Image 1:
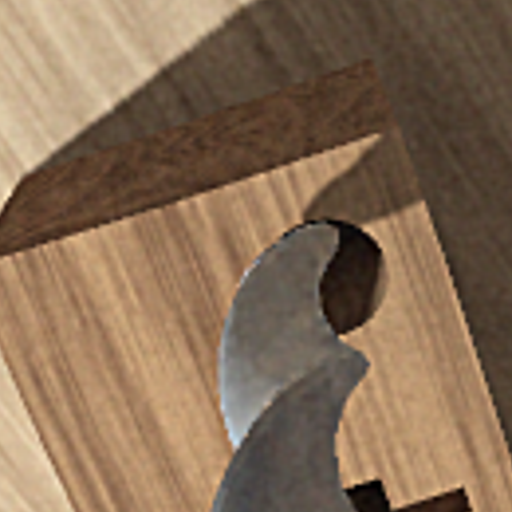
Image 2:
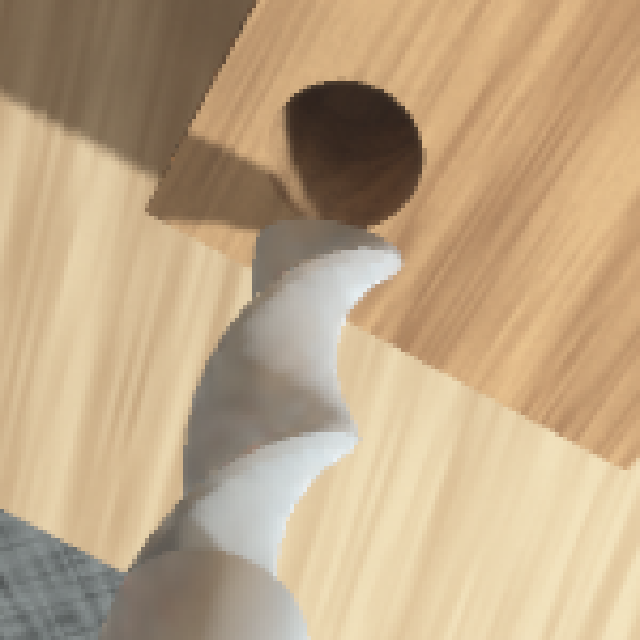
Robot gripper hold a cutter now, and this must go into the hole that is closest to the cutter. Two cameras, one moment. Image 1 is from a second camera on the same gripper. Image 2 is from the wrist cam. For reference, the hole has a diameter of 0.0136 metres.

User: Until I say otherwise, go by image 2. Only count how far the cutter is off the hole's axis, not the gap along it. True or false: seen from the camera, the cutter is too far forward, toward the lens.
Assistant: False
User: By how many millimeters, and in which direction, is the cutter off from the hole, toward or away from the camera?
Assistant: 5.7 mm away from the camera
